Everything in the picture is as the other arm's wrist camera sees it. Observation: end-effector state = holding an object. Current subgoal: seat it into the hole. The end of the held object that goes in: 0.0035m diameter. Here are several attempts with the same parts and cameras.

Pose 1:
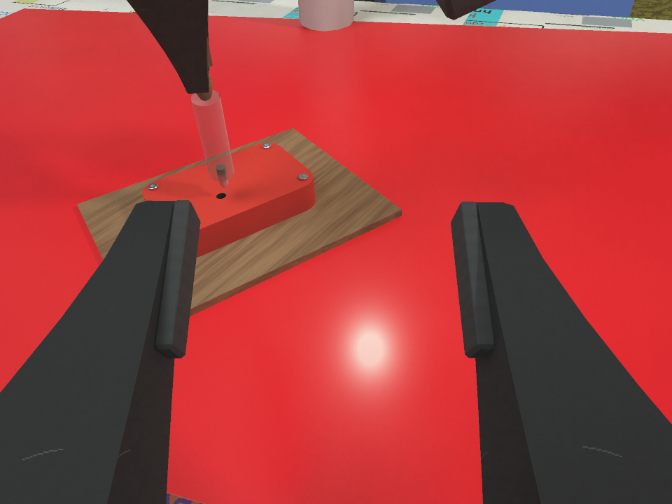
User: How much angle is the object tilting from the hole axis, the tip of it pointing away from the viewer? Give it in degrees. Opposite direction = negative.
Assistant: 10

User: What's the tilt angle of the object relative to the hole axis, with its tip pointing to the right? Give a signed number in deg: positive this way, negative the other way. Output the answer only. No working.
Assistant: -1

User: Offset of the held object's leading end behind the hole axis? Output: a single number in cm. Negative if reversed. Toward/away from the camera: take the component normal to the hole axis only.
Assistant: -0.33

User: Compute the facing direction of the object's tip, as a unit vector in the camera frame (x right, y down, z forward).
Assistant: [-0.02, 0.63, 0.78]

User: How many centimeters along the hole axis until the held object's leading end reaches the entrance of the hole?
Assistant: 0.61 cm

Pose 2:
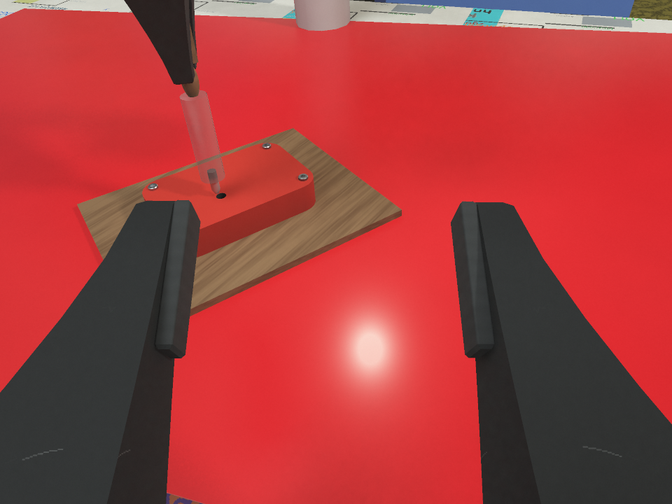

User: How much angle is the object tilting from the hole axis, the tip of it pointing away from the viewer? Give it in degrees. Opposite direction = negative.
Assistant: -2

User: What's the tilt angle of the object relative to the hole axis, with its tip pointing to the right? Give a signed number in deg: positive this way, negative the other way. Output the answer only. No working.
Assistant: 0

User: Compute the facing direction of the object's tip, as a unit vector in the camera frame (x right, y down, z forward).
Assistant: [0.06, 0.77, 0.63]

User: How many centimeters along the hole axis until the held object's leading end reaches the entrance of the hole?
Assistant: 0.18 cm

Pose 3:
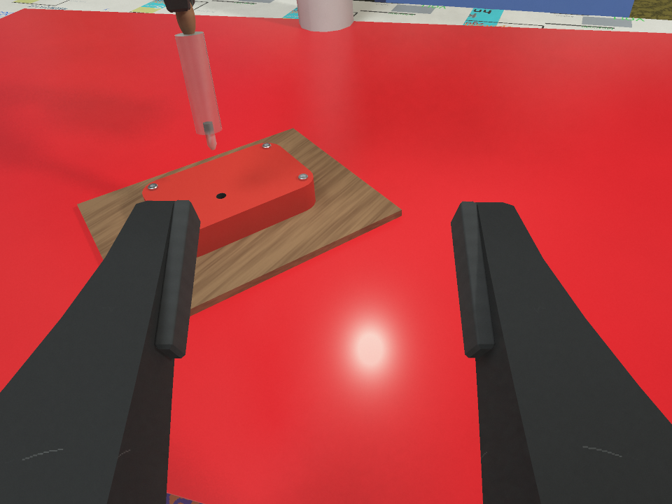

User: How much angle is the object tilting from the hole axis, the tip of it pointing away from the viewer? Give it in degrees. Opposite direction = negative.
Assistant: -10

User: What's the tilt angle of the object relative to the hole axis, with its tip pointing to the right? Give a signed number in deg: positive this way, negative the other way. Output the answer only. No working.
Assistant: -2

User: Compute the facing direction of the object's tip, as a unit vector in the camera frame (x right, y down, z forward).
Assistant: [0.07, 0.85, 0.52]

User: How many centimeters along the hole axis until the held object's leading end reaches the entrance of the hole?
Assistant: 2.16 cm

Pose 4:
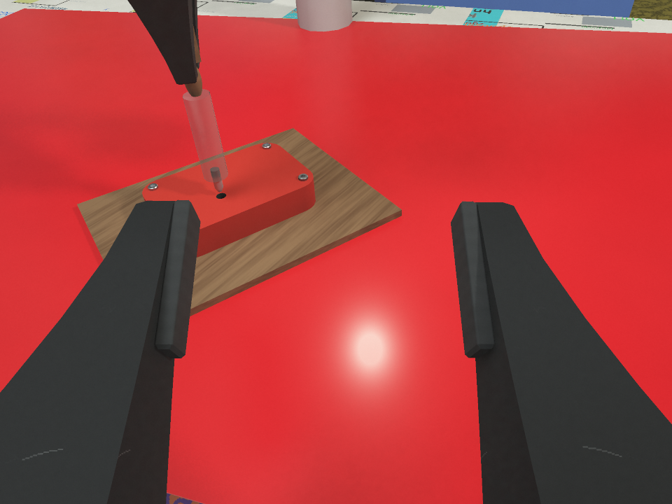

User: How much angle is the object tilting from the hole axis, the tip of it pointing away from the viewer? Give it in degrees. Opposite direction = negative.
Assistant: 0

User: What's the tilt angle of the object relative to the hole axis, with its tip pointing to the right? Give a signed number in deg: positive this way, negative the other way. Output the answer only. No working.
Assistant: 0

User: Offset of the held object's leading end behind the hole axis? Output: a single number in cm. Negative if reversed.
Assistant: 0.00

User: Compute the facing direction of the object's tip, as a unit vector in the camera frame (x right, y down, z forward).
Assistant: [0.05, 0.75, 0.66]

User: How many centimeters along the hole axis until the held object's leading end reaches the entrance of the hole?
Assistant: 0.25 cm

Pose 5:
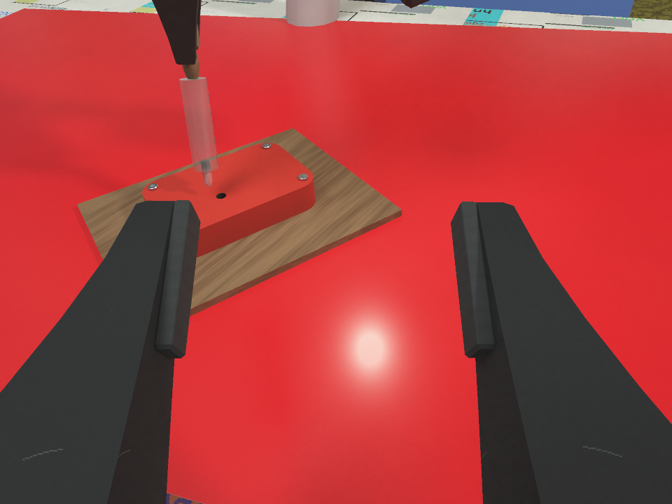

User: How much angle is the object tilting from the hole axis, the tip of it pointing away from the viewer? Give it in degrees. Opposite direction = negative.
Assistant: -15

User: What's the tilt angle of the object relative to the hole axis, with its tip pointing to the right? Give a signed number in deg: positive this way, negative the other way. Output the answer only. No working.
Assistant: -6

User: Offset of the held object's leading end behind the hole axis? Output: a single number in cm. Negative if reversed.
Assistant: -0.03

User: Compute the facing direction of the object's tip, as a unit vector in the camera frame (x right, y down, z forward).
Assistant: [0.03, 0.90, 0.43]

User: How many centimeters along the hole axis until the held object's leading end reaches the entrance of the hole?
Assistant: 0.60 cm

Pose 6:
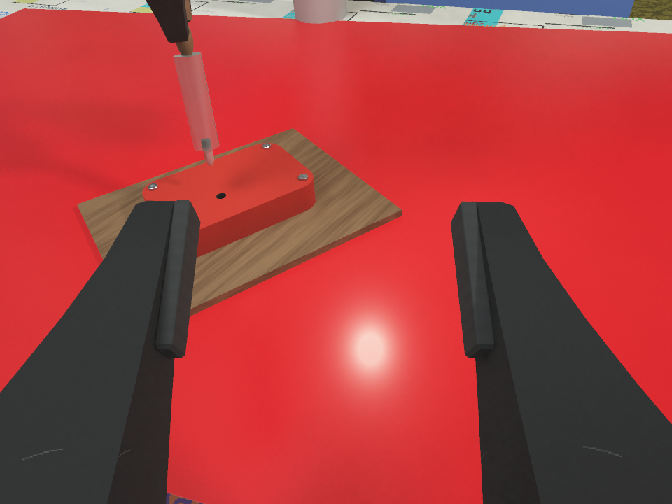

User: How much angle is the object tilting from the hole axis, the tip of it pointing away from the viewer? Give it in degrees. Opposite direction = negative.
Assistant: -11

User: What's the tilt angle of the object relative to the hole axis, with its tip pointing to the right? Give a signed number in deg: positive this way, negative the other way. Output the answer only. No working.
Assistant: -2

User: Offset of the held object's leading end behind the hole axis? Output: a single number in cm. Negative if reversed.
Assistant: 0.17

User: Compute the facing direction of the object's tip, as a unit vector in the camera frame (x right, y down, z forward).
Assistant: [0.08, 0.86, 0.50]

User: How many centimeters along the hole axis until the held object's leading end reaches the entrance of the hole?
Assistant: 1.40 cm
